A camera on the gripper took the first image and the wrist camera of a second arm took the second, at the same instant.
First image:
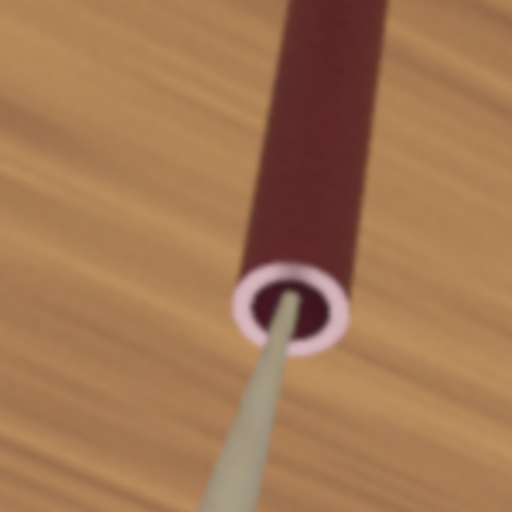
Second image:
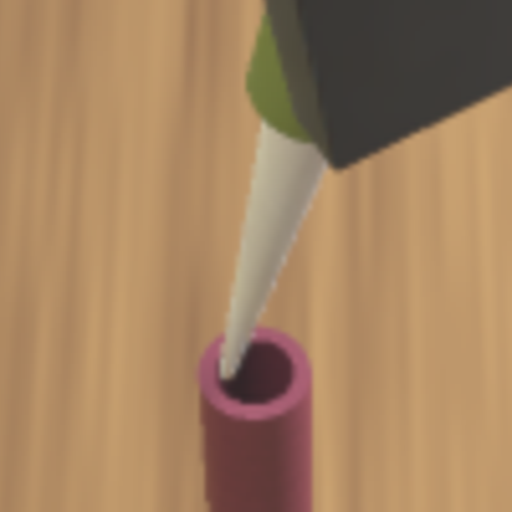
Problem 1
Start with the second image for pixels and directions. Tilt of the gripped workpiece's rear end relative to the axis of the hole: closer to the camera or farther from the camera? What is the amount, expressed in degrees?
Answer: 3 degrees closer

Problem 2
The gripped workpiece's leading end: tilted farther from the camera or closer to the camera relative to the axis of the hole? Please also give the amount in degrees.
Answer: 3 degrees farther

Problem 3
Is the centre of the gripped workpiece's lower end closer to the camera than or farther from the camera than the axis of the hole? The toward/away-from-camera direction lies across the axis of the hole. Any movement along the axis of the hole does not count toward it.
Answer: closer

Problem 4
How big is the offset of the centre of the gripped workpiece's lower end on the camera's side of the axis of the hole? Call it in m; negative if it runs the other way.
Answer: 0.0009

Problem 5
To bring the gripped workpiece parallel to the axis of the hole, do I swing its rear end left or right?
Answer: left
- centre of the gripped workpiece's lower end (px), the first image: (290, 298)
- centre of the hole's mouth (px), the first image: (290, 310)
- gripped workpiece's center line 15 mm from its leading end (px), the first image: (251, 430)
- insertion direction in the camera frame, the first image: [0.11, -0.78, 0.62]
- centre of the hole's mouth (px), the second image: (254, 372)
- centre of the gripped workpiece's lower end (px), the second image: (226, 371)
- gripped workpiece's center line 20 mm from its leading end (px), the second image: (264, 248)
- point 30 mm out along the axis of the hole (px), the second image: (246, 164)
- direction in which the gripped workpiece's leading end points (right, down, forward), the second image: [-0.23, 0.48, 0.84]
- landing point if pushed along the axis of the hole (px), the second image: (227, 381)
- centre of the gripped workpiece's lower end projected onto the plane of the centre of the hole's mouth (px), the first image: (292, 286)

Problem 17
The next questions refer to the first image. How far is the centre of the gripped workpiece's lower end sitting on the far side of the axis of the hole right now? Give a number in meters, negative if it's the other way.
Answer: -0.0027

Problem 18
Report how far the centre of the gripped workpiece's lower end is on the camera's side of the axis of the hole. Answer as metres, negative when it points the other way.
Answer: 0.0027
